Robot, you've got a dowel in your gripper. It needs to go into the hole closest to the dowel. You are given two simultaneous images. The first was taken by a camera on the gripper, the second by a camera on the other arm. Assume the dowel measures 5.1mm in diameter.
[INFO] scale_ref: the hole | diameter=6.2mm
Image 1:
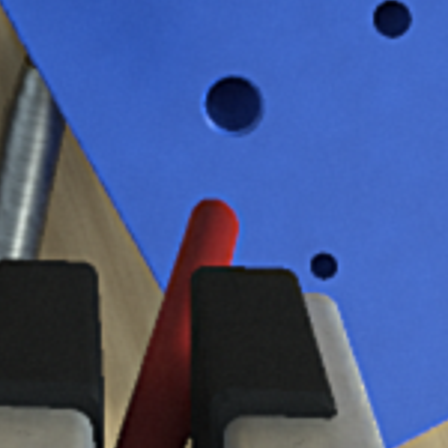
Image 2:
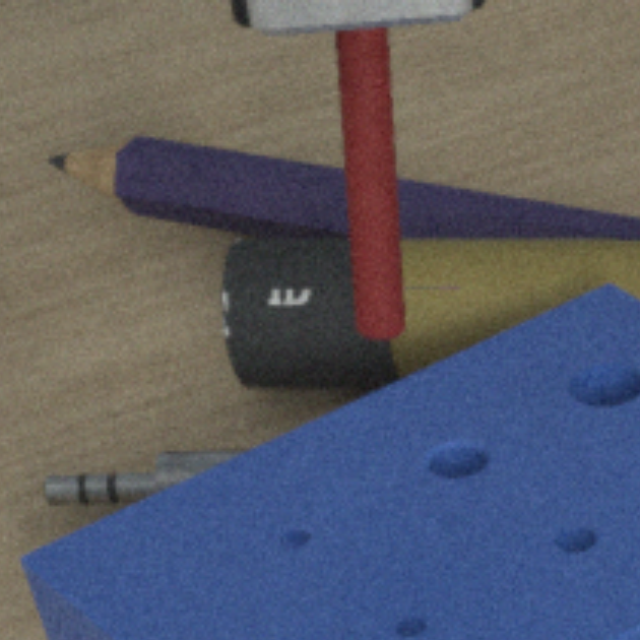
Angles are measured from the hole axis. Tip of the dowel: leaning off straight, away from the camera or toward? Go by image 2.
Toward
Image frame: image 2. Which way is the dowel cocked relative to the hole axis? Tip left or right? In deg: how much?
6.8° left
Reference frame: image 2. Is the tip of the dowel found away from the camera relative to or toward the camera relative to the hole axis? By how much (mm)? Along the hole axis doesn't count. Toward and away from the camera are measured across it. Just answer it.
3.6 mm away
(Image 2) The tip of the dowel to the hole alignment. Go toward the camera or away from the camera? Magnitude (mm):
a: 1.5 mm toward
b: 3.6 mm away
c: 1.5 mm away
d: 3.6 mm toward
d
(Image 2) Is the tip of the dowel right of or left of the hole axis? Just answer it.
left
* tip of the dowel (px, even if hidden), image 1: (214, 221)
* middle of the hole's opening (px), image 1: (233, 106)
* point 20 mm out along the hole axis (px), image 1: (257, 201)
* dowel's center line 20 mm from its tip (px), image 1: (189, 312)
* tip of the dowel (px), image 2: (381, 334)
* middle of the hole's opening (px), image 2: (457, 458)
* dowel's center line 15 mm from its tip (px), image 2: (371, 188)
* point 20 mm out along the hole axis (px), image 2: (428, 293)
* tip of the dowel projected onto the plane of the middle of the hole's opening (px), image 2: (403, 447)
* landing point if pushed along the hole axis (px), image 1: (201, 153)
